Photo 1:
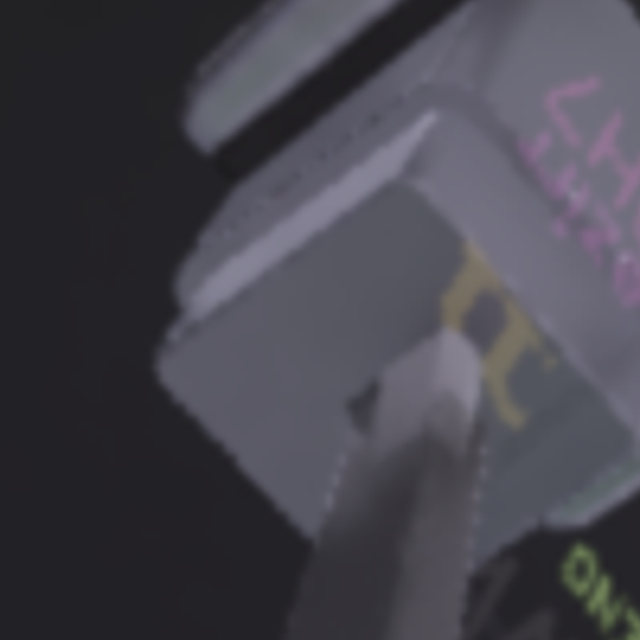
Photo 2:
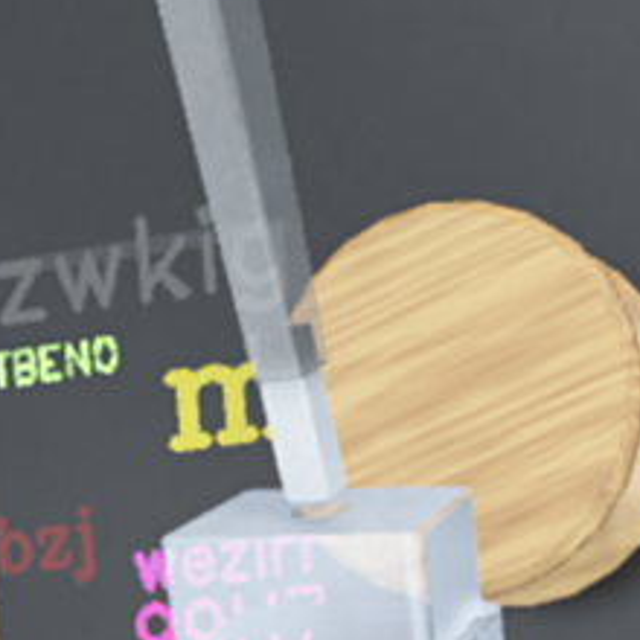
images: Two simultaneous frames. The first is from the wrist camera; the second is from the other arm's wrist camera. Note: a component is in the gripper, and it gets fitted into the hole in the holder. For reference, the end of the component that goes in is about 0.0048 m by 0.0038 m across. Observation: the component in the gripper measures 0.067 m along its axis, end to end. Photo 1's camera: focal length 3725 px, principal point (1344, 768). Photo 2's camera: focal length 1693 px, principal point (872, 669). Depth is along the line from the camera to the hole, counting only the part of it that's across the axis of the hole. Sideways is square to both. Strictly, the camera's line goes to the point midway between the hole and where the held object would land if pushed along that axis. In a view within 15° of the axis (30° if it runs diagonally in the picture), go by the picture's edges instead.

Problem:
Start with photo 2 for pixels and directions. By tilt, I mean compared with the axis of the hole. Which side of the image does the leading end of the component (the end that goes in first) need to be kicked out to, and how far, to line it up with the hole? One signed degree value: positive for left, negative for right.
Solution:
6°
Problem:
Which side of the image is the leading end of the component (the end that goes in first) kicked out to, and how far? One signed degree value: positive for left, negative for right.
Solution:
-6°
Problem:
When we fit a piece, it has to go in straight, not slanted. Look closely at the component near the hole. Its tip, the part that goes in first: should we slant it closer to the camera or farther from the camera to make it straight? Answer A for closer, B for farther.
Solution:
A
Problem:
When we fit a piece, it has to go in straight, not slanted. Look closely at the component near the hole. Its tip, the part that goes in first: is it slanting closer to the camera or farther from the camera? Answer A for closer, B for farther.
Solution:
B
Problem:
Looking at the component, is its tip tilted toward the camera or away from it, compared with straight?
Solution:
away
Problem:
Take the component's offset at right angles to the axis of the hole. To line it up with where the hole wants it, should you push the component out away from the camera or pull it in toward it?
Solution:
Push out
